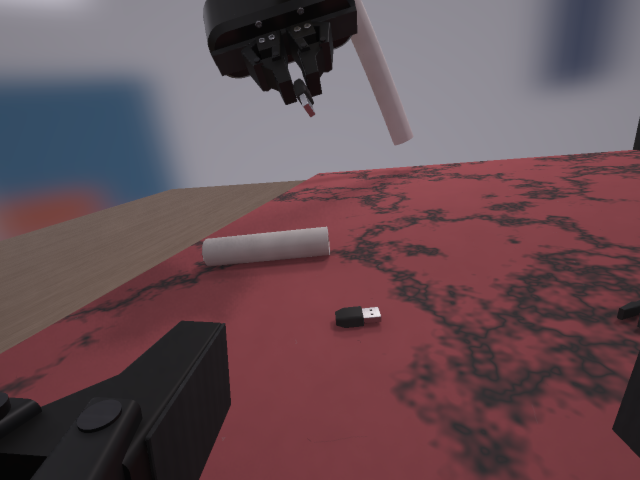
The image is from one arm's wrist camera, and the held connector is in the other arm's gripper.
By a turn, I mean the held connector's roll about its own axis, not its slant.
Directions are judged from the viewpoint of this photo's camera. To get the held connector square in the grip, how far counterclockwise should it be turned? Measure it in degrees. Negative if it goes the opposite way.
-17
